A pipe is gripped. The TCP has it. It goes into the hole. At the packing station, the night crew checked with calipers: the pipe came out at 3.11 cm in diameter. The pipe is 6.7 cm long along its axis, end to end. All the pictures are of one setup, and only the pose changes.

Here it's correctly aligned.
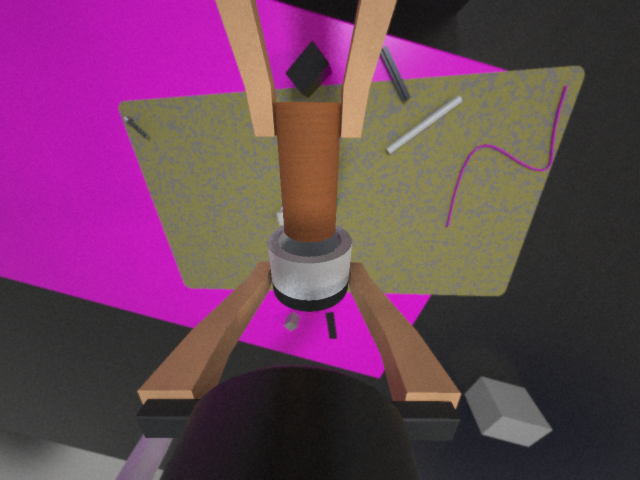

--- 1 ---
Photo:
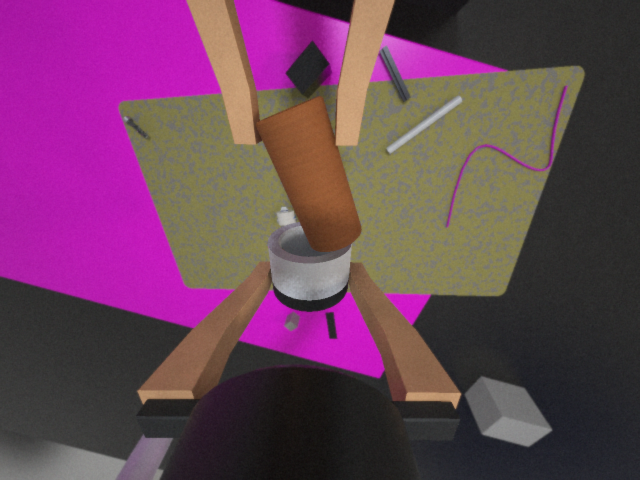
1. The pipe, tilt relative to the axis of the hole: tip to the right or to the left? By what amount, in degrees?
20 deg right
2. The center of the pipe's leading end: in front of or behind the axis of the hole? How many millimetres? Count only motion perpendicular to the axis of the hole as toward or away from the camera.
9 mm in front
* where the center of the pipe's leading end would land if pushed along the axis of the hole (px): (334, 247)
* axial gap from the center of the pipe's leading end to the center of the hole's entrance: 8 mm

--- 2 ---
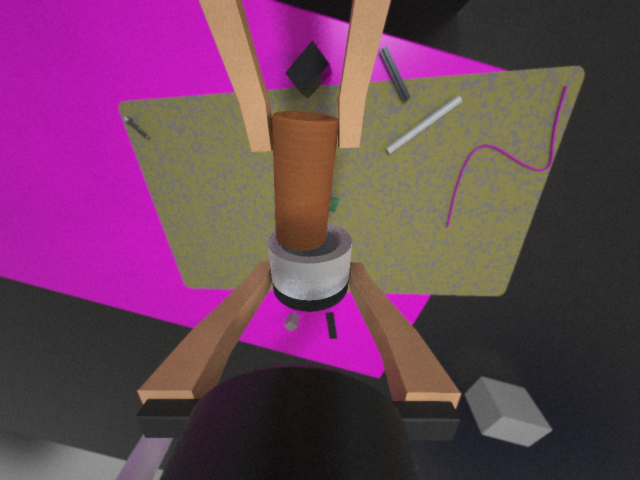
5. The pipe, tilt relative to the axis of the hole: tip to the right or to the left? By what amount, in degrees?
4 deg left
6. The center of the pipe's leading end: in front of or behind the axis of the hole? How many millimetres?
1 mm behind
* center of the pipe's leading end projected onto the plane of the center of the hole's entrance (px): (301, 238)
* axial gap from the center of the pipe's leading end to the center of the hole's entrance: 2 mm

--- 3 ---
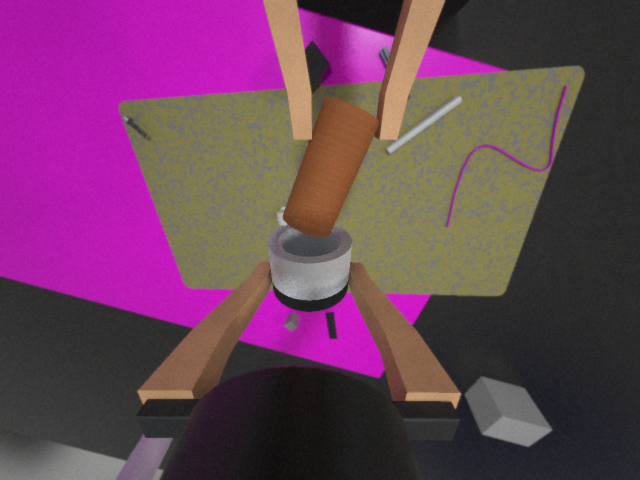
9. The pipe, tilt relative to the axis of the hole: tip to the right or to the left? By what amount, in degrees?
22 deg left
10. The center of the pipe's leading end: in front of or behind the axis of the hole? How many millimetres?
3 mm behind
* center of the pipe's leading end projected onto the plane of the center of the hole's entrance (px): (306, 237)
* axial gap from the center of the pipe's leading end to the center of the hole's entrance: 9 mm

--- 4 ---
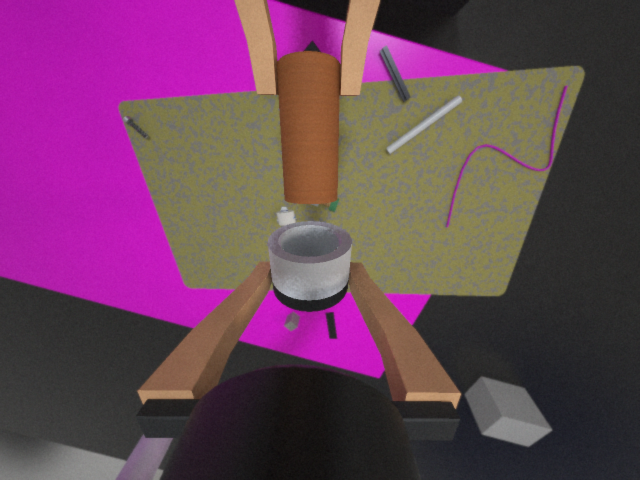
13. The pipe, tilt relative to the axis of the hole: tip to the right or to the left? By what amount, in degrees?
0 deg
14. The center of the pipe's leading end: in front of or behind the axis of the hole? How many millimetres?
5 mm behind
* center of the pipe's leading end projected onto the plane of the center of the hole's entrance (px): (311, 235)
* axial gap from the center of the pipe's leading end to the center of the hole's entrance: 25 mm

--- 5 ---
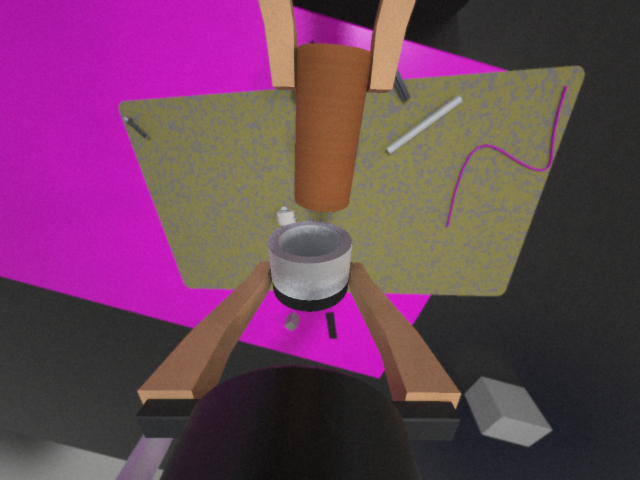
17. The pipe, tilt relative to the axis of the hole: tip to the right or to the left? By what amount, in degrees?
4 deg left
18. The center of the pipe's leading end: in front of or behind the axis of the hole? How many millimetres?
0 mm
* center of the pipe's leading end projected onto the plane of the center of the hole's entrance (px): (321, 239)
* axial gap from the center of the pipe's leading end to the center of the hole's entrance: 26 mm

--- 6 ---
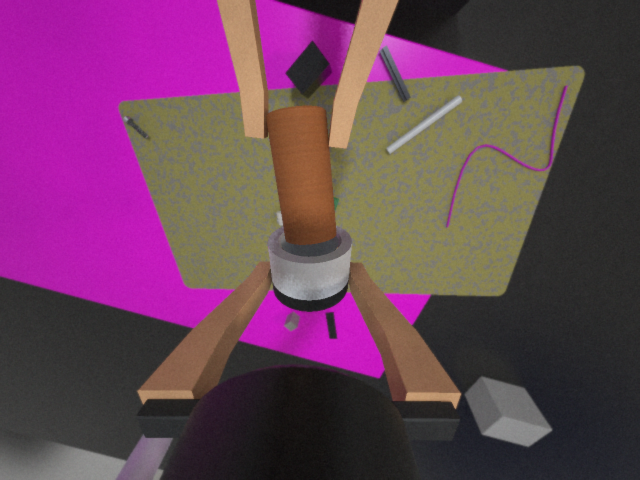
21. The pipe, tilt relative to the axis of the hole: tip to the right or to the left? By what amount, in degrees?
6 deg right
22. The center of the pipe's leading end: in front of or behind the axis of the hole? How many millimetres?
3 mm in front
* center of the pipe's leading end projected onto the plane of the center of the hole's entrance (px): (311, 241)
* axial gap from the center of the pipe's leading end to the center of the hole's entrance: 4 mm
